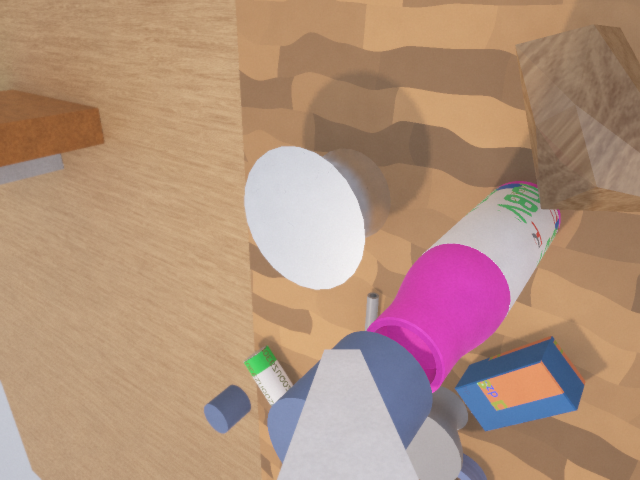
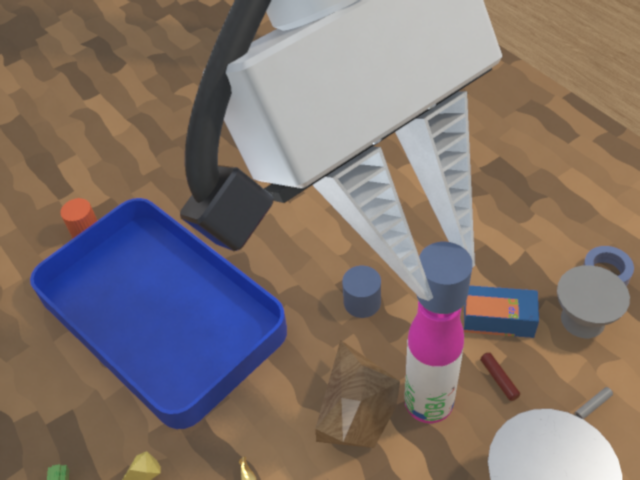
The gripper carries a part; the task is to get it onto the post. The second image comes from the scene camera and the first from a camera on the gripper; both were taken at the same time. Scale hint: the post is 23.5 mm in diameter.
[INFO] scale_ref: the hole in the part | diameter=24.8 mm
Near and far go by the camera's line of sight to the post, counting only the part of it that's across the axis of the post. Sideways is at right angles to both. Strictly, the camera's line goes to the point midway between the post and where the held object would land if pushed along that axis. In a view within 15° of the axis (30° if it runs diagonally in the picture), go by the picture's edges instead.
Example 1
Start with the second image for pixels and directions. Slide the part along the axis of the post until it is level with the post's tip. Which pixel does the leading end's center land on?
(440, 303)
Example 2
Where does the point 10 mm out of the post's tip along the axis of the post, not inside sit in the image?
(441, 292)
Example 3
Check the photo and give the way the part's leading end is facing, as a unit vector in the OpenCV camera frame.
[0.06, 0.63, 0.77]
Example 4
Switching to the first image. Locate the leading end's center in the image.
(381, 379)
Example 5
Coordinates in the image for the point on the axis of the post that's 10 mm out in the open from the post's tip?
(383, 379)
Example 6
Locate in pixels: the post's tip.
(401, 358)
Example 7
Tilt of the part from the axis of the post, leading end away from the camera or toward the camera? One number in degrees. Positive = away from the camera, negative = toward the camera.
0
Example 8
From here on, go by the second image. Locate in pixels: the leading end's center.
(441, 293)
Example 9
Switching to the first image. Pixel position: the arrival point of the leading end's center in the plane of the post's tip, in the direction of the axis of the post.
(399, 357)
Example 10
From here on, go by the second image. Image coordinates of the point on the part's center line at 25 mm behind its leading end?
(445, 265)
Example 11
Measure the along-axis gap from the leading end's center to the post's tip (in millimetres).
10.2 mm
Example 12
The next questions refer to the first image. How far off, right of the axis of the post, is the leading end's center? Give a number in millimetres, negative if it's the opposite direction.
-0.5
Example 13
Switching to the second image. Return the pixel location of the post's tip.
(439, 302)
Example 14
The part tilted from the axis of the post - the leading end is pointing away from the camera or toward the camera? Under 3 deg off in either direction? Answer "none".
none
